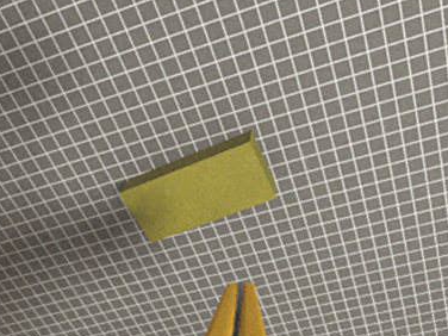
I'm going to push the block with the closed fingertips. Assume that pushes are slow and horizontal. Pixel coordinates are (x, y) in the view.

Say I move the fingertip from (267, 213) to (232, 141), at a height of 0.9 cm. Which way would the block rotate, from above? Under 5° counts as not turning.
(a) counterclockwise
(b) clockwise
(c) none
a
